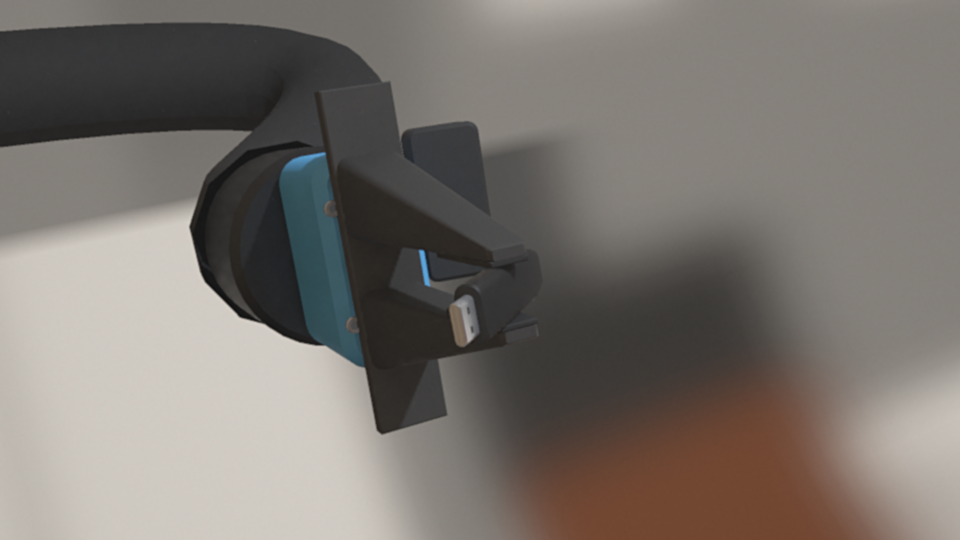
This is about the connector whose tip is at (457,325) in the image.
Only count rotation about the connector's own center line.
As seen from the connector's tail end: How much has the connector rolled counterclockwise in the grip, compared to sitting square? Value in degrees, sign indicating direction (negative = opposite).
-1.7

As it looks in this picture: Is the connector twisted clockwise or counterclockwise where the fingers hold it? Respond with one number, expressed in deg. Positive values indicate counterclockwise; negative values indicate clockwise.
+1.7

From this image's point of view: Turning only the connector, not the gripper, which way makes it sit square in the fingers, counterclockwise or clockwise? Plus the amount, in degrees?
1.7 degrees clockwise
